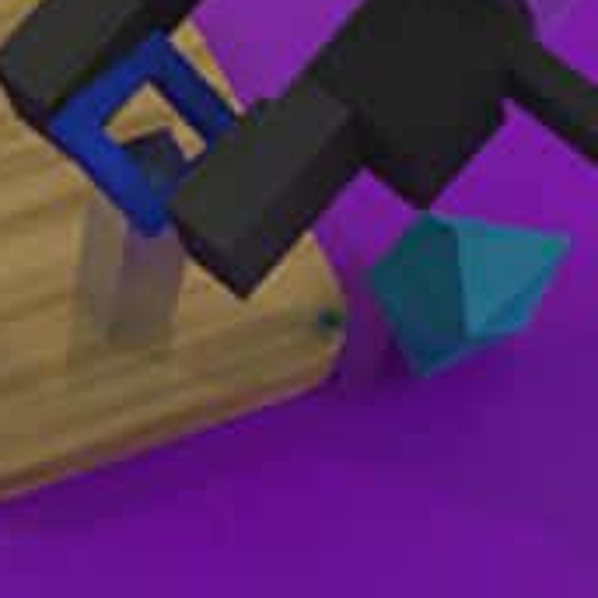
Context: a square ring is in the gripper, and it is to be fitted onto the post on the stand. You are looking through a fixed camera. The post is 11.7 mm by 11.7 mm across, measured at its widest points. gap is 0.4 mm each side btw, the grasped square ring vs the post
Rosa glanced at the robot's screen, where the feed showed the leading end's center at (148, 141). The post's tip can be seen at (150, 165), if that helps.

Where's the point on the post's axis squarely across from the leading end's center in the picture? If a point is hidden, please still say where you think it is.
(155, 139)

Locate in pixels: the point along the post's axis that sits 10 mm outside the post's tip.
(157, 126)

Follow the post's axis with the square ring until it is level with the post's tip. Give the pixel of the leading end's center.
(143, 167)

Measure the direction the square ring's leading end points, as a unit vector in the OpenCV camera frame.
[-0.22, 0.23, 0.95]

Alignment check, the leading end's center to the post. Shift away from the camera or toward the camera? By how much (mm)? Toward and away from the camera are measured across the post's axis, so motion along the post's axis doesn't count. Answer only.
Away, 0.5 mm

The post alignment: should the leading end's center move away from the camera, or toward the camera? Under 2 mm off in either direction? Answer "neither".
neither

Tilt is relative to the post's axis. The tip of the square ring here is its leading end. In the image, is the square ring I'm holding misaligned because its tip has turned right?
No

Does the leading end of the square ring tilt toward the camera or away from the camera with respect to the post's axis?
Away

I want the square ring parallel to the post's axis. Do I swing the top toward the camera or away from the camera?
Away

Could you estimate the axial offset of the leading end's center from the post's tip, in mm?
6.8 mm

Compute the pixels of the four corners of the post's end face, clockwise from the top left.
(104, 149), (166, 128), (196, 181), (133, 203)

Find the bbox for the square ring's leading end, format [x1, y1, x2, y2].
[44, 39, 251, 244]

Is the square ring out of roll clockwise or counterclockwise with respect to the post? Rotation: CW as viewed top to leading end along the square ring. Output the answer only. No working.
Counterclockwise

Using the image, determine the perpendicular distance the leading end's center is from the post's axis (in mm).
1.0 mm
